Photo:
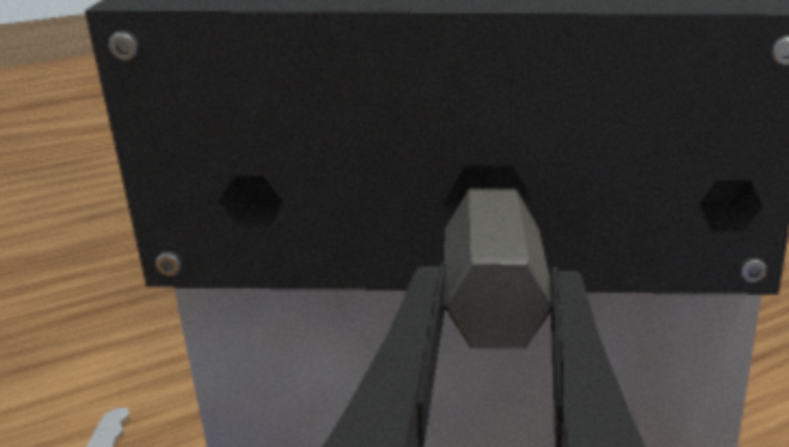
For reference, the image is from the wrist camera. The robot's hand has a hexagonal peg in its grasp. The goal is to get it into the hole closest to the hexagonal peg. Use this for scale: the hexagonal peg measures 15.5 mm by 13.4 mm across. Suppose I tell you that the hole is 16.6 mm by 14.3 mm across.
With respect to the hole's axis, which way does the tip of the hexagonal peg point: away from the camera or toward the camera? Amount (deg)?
7.6 deg away
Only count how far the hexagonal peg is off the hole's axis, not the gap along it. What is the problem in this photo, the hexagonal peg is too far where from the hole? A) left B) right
B
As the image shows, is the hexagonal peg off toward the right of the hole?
Yes
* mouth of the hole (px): [489, 203]
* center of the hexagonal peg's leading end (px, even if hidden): [491, 227]
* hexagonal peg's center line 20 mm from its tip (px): [496, 273]
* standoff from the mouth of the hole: 9 mm
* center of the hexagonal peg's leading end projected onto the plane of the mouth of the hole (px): [493, 204]
